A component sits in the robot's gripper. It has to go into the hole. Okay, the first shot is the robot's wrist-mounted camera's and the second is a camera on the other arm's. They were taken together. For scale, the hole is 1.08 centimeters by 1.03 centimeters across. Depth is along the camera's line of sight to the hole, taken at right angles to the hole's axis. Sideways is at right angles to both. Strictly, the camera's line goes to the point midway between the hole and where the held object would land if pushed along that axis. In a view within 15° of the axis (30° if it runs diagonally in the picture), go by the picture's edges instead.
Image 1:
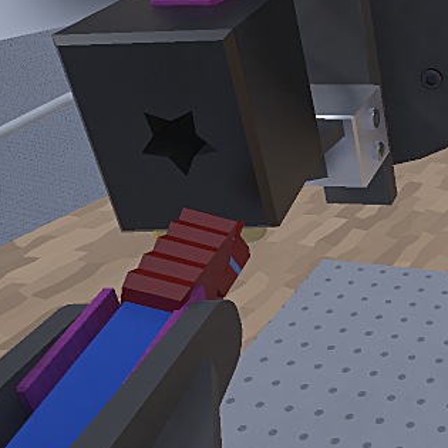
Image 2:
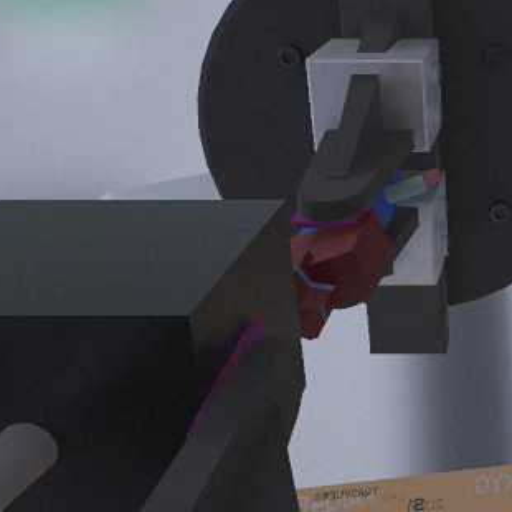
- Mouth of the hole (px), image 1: (176, 141)
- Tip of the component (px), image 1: (224, 234)
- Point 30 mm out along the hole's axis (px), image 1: (37, 277)
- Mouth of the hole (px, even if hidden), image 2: (165, 299)
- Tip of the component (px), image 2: (289, 320)
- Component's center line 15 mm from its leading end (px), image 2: (323, 262)
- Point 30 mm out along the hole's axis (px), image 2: (259, 196)
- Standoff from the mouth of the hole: 6.1 mm
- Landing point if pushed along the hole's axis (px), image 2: (272, 348)
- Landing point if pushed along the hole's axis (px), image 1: (241, 209)

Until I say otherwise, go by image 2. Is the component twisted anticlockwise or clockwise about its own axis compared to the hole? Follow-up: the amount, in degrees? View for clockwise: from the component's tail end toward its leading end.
21° clockwise

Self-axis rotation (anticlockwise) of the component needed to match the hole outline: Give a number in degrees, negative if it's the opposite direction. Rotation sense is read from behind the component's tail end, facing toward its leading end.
+21

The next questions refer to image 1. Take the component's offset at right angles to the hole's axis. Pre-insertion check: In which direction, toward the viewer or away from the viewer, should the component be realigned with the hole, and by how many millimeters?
Toward the viewer, 3.6 mm
